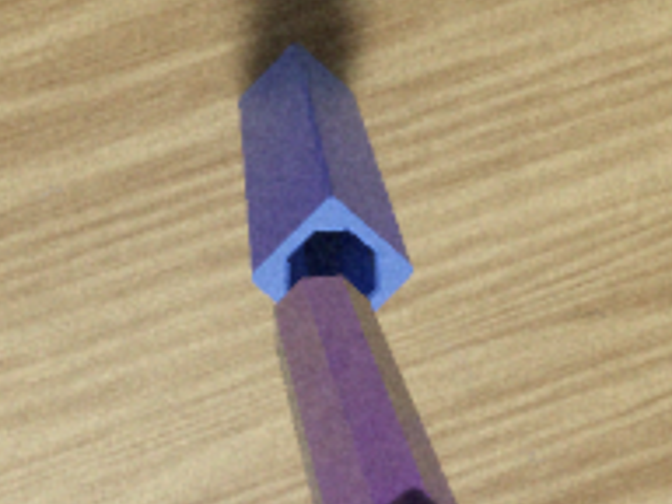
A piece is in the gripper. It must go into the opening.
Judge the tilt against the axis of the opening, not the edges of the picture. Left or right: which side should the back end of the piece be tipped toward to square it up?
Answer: Left
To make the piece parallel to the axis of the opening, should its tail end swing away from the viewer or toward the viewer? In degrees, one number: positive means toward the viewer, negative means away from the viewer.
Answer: -3
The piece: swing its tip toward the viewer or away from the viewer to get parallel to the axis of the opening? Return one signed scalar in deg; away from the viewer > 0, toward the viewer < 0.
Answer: -3
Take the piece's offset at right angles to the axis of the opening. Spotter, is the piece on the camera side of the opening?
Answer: Yes
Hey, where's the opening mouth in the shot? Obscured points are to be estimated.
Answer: (332, 273)
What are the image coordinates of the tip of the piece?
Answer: (321, 320)
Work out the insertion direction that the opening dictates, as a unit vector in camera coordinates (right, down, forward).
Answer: [-0.14, -0.25, 0.96]
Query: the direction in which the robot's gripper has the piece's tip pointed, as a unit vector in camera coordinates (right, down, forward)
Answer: [-0.18, -0.18, 0.97]
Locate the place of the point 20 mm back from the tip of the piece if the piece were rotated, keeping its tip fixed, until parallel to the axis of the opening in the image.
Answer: (339, 421)
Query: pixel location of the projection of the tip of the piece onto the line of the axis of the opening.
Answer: (361, 412)
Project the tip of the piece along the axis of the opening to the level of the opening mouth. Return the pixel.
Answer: (299, 196)
